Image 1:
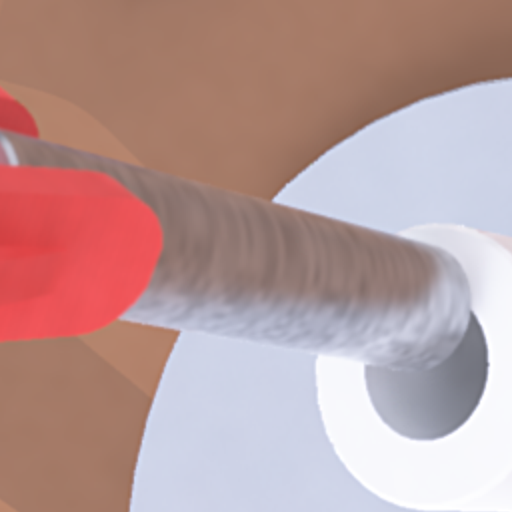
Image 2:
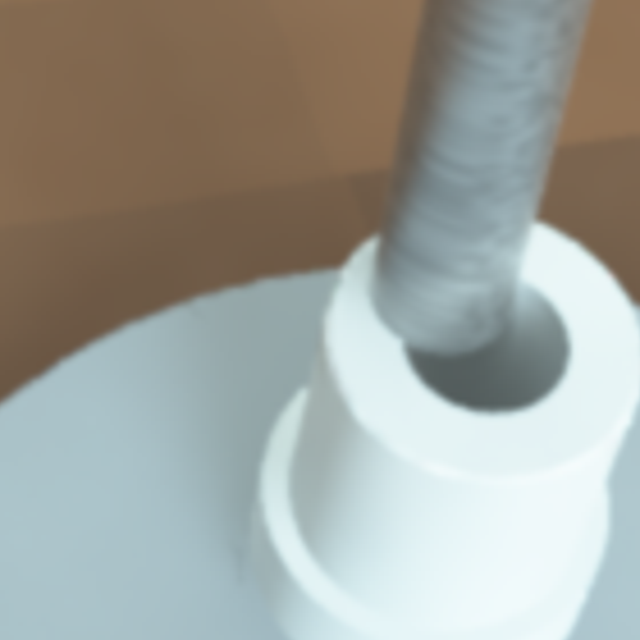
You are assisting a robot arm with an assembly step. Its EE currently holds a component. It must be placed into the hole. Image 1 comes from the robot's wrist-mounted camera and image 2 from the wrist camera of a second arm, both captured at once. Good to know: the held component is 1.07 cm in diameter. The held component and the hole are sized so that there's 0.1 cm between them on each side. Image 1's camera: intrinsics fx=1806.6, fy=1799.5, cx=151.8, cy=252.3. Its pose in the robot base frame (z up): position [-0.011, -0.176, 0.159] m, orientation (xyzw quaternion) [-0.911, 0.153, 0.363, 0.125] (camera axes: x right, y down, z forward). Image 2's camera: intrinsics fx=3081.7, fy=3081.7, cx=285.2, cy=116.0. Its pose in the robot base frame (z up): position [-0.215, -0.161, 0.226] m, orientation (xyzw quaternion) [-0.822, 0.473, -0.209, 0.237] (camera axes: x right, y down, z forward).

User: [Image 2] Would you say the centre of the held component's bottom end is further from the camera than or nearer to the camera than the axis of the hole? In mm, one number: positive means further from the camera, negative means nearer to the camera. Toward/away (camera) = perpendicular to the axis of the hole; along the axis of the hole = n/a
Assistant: 2.2
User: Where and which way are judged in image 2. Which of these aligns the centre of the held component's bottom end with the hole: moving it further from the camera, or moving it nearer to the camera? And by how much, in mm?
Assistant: 2.2 mm nearer
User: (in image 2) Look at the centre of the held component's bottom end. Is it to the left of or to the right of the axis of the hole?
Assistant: Left
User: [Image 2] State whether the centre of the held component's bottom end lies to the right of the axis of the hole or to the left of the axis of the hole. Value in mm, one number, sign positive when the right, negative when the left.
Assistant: -4.2
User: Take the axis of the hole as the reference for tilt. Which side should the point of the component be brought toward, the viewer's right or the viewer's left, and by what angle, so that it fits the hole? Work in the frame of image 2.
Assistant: The viewer's left, 2°
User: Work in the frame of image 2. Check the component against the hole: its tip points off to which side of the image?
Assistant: Right
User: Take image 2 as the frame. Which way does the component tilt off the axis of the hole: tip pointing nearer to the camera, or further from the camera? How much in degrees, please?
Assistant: 1 degree nearer
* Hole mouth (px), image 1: [424, 364]
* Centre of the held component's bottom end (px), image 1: [416, 307]
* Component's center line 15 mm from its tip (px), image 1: [299, 280]
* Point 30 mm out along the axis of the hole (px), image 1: [172, 334]
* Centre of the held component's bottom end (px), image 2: [440, 292]
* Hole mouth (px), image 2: [485, 340]
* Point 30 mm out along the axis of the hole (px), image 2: [564, 96]
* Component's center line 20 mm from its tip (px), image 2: [478, 126]
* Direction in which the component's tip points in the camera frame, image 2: [-0.09, 0.61, 0.79]
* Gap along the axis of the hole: 1.0 mm
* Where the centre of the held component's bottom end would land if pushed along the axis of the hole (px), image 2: [438, 299]
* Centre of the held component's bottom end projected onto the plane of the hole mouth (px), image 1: [423, 308]
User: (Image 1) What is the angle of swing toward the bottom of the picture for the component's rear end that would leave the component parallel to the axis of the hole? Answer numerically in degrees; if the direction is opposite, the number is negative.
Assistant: 2
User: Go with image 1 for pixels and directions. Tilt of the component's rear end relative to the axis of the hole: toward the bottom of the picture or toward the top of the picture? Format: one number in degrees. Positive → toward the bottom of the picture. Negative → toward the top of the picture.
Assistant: -2
